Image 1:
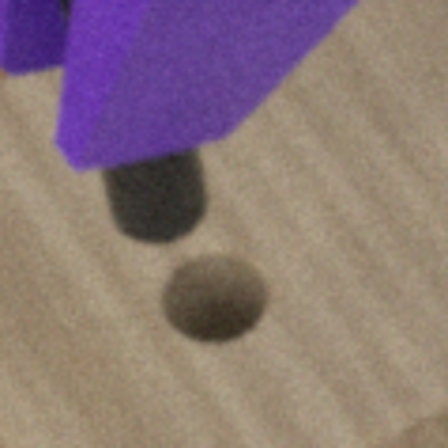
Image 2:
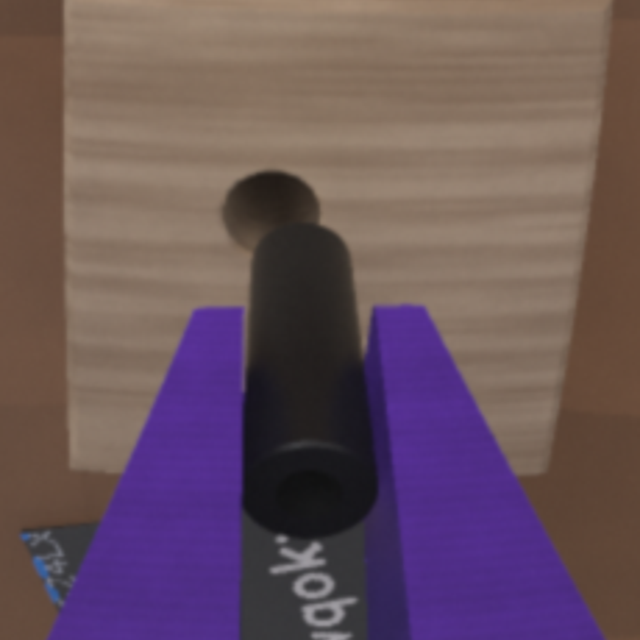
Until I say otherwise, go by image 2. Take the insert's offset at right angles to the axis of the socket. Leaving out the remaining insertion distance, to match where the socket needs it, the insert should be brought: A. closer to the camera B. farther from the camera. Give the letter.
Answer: B
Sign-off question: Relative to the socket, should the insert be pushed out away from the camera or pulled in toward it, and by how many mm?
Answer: Out away from the camera, 1.8 mm
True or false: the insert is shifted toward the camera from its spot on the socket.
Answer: True
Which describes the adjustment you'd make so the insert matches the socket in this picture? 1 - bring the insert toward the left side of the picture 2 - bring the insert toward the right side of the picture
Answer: 1
